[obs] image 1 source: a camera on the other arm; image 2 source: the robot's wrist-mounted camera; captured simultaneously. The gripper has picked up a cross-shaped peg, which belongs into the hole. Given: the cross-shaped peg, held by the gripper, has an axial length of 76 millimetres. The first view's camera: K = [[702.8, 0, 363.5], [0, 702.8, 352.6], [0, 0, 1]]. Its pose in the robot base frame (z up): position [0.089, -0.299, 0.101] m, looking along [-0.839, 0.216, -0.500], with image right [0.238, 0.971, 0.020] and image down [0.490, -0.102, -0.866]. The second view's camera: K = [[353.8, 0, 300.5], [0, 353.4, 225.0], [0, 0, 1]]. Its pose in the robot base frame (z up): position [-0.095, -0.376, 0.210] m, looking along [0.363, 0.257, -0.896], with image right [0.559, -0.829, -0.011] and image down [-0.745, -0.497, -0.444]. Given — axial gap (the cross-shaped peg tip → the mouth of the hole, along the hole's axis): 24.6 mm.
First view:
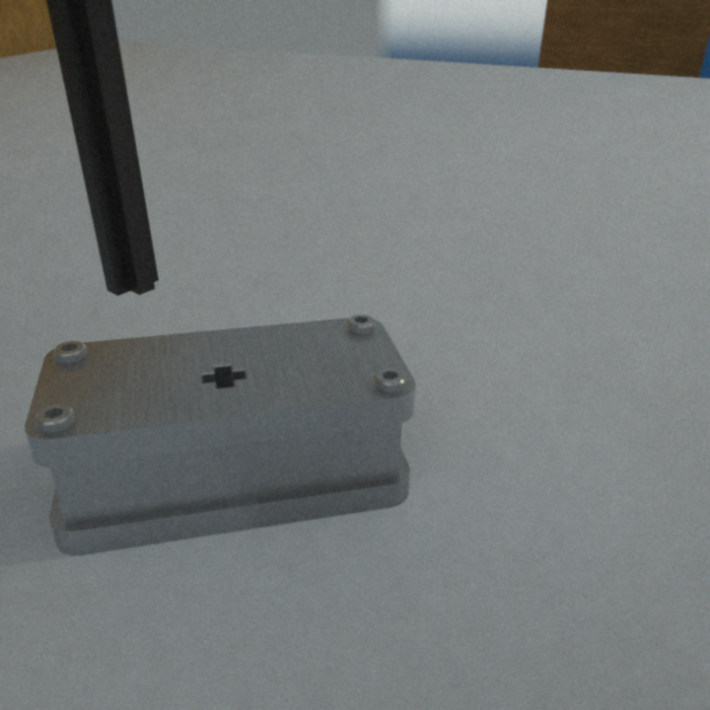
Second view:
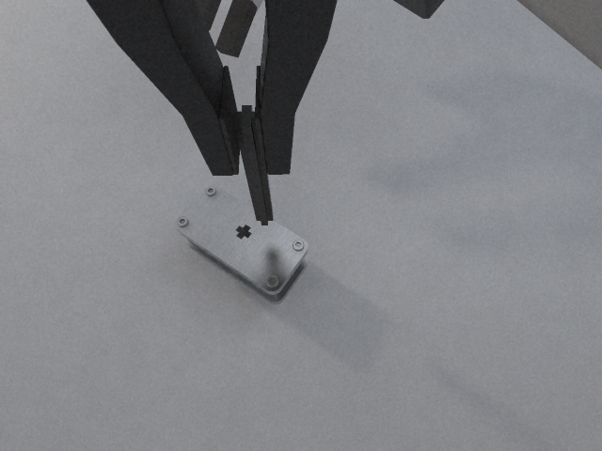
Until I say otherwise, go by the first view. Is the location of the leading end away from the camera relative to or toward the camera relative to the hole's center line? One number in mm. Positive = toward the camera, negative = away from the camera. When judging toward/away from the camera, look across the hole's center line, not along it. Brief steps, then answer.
The first view: leading end at (133, 285), hole at (223, 375)
The second view: leading end at (264, 217), hole at (243, 231)
Let g be the gap along the axis, d the offset away from the first view's camera, and s the offset to the right in the first view
s ≈ -15.0 mm
In the first view it looks 18.1 mm out along the axis: 0.85 g + 0.52 d + 0.03 s = 18.1
In the second view it looks 12.7 mm across the axis (right is positive): -0.81 d - 0.59 s = 12.7
Solving: g = 24.7 mm, d = -4.8 mm
Answer: +4.8

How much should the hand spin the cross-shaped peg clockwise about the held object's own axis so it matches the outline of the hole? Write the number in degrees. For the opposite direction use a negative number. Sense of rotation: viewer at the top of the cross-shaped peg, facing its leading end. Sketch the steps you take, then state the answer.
Across its leading end, its midline runs from (112, 293) to (153, 278)
Matched to the hole, that would run from (108, 288) to (157, 283)
So it's rolled about 36° counterclockwise
Answer: +36

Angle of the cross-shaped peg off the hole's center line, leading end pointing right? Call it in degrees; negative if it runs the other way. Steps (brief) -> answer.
Leading end at (133, 285)
30 mm back along its center line: (101, 116)
If it were straight, that would be at (106, 116)
The difference has a component of 5.3 px left
At about 6.5 px/mm, that's 5.3 / 6.5 = 0.8 mm
Its top leans asin(0.8 / 30) = 2° that way, so its leading end points right
Answer: +2

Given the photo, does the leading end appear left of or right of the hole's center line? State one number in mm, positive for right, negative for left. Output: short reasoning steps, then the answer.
Leading end at (133, 285), hole at (223, 375)
Gap along the axis ≈ 24.6 mm
Pushed straight in, it lands at (151, 397)
Its miss has a component of 75.0 px left
Scale that way ≈ 4.99 px/mm
Offset = 75.0 / 4.99 = 15.0 mm
Answer: -15.0
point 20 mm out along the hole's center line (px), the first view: (215, 289)
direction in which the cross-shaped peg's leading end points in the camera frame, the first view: [0.01, 0.86, 0.50]
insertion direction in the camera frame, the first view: [-0.02, 0.87, 0.50]
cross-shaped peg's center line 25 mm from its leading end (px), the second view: (260, 193)
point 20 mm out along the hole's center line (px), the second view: (237, 215)
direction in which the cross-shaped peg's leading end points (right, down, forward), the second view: [-0.01, 0.43, 0.90]
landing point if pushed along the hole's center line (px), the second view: (269, 237)
